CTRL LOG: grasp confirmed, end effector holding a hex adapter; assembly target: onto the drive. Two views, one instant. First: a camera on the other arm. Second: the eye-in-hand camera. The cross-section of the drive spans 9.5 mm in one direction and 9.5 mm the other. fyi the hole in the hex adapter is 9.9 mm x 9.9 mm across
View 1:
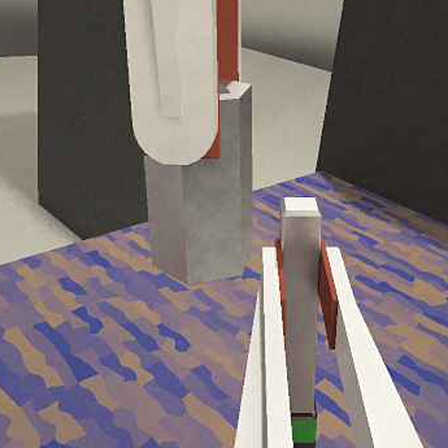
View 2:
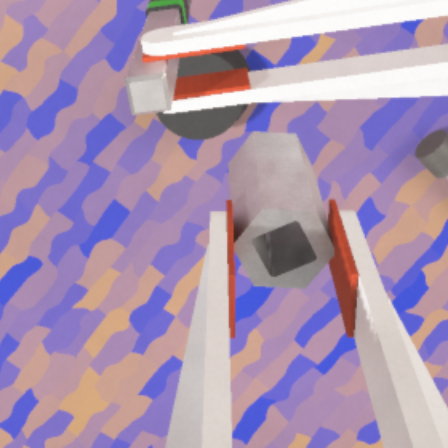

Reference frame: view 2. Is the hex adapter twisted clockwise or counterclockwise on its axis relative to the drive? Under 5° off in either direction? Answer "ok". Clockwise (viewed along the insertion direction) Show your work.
Across its leading end, its midline runs from (237, 179) to (304, 150)
Matched to the drive, that would run from (234, 170) to (307, 160)
So it's rolled about 18° counterclockwise
Answer: Counterclockwise
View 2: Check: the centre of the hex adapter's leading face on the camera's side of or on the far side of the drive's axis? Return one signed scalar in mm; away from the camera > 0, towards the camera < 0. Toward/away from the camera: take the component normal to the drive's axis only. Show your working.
View 2: leading end at (270, 165), drive at (148, 96)
View 1: leading end at (203, 257), drive at (300, 203)
Let g be the gap along the axis, d the offset away from view 2's camera, and s the offset to the right in view 2
s ≈ 28.8 mm
In view 2 it looks 9.1 mm out along the axis: 0.38 g + 0.9 d - 0.22 s = 9.1
In view 1 it looks -11.3 mm out along the axis: 0.91 g + 0.02 d - 0.42 s = -11.3
Solving: g = 0.5 mm, d = 16.9 mm
Answer: 16.9
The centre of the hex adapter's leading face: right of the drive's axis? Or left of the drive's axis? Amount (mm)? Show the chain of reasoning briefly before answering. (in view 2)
Leading end at (270, 165), drive at (148, 96)
Gap along the axis ≈ 0.6 mm
Pushed straight on, it lands at (270, 164)
Its miss has a component of 123.7 px right
Scale that way ≈ 4.29 px/mm
Offset = 123.7 / 4.29 = 28.8 mm
Answer: Right, 28.8 mm
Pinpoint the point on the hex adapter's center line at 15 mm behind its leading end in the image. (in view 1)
(201, 187)
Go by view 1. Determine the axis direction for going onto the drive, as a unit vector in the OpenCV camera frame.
[0.00, 0.95, 0.32]
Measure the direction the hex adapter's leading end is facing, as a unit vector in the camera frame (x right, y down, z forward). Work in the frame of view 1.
[0.01, 0.95, 0.32]
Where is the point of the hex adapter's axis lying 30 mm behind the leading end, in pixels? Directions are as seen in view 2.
(282, 238)
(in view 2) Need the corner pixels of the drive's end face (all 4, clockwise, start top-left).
(127, 82), (162, 77), (168, 109), (134, 114)
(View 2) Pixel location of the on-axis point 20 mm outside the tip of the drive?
(138, 133)
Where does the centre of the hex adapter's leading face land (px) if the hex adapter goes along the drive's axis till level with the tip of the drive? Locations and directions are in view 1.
(204, 260)
